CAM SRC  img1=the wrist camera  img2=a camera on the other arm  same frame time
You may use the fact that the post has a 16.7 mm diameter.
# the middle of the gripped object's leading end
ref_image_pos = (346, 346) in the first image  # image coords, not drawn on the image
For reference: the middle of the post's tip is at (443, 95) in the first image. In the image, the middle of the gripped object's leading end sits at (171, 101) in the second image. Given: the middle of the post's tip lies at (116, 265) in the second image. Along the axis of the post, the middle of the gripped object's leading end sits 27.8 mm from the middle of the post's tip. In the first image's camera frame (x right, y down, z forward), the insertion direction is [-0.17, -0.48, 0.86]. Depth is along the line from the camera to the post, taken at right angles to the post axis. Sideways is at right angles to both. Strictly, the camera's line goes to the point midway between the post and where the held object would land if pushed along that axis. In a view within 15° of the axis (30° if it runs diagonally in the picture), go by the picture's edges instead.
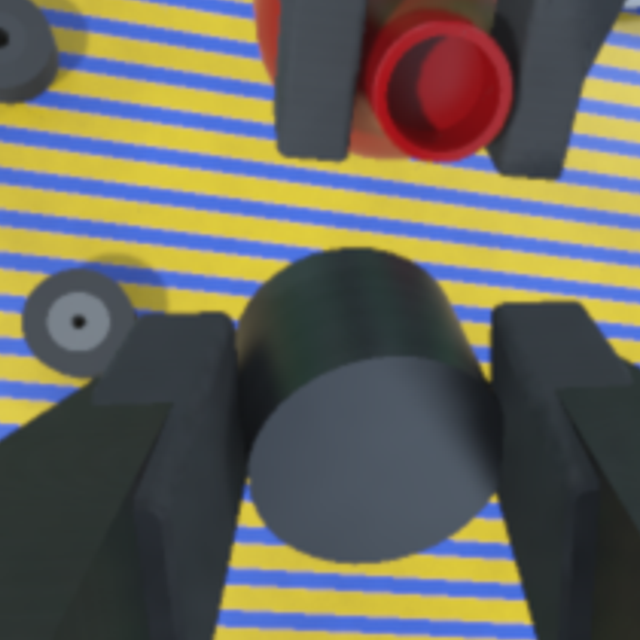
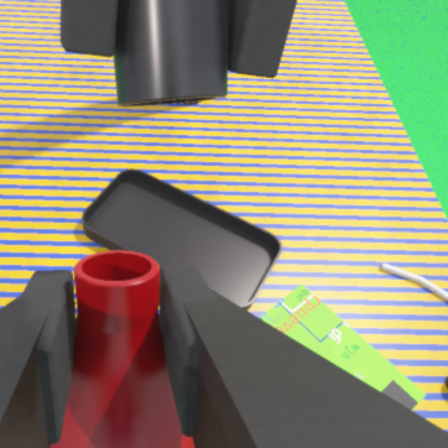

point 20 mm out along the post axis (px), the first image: (480, 142)
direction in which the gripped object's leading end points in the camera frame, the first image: [-0.22, -0.56, 0.80]
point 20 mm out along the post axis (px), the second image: (113, 158)
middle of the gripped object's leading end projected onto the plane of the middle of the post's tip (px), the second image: (167, 231)
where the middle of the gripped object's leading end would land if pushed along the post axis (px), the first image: (324, 244)
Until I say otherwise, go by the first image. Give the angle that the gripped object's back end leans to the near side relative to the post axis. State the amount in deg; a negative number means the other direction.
-7
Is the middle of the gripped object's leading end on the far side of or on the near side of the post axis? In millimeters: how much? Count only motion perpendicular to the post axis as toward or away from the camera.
11.1 mm to the far side
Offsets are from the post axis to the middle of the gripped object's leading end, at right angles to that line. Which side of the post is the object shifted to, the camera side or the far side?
The far side, 11.1 mm.
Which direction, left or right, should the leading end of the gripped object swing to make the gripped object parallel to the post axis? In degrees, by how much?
1° right
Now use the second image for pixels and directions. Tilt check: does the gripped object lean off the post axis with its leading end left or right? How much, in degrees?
4° right
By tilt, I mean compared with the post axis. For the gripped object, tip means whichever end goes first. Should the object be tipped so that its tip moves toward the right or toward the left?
Its tip should move toward the left.
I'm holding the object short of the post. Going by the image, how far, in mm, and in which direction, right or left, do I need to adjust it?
10.7 mm, left
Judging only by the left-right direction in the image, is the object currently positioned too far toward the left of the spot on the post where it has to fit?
No
